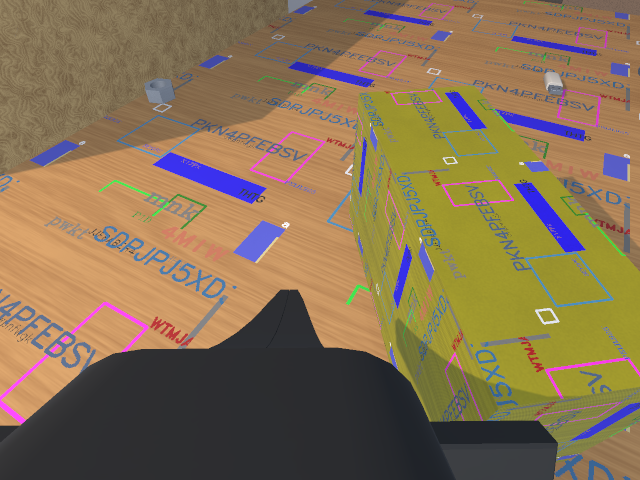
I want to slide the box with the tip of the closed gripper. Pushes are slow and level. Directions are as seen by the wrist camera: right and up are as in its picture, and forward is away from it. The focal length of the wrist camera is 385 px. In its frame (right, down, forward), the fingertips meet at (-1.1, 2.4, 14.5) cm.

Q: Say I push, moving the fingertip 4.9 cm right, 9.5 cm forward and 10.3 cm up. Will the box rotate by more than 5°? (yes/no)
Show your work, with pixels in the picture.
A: The push goes from (289, 303) to (381, 113).
In the picture, it goes mostly up.
The center of mass is at (452, 258). Projected to the push's height, it's at (465, 225).
The push's line passes left of the center of mass.
Pushing up, left of the center of mass, turns it clockwise.
Answer: yes

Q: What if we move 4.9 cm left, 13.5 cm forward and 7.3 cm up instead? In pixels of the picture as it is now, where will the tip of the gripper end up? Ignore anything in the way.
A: (237, 172)

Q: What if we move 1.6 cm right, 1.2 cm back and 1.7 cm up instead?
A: (334, 261)

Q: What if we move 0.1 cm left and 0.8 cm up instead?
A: (288, 281)

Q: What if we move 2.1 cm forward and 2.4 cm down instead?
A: (293, 350)

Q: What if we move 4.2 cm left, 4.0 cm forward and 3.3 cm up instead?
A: (209, 221)

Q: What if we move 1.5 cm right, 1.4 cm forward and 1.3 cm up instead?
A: (327, 266)

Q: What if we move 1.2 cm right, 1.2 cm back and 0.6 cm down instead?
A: (320, 328)
